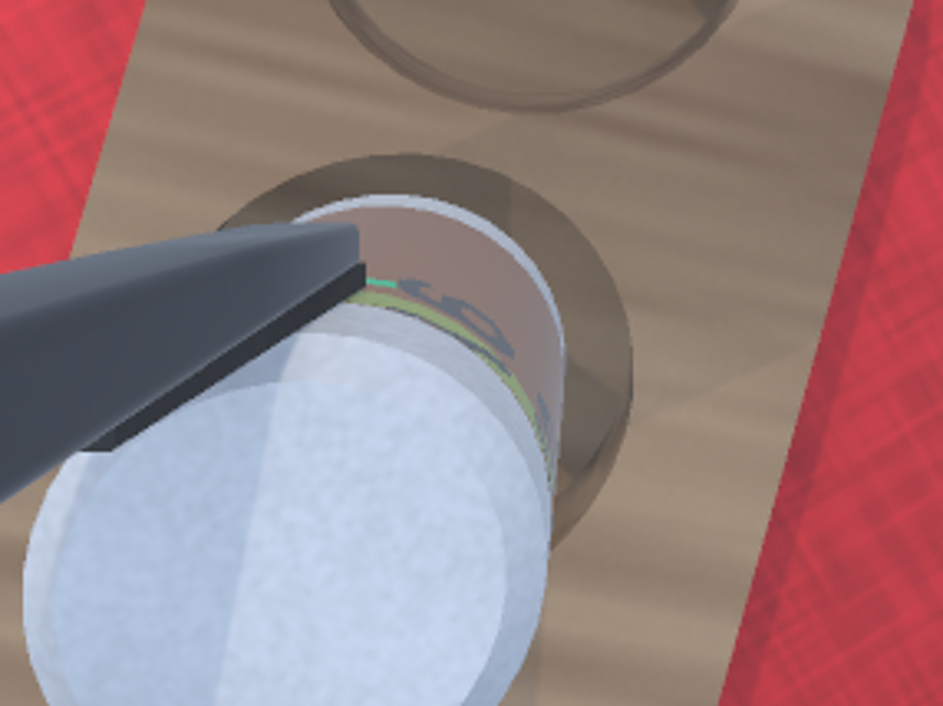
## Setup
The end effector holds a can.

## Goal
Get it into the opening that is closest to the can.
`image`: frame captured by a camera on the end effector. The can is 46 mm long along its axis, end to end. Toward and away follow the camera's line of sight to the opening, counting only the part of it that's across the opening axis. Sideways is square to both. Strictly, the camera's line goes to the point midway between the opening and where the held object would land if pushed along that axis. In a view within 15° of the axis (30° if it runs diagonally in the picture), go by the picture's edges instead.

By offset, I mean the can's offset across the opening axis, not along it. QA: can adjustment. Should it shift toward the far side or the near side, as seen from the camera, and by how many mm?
Far side, 2.2 mm
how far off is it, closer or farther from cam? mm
closer, 2.2 mm
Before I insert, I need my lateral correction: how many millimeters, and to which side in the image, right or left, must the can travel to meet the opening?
1.2 mm, right
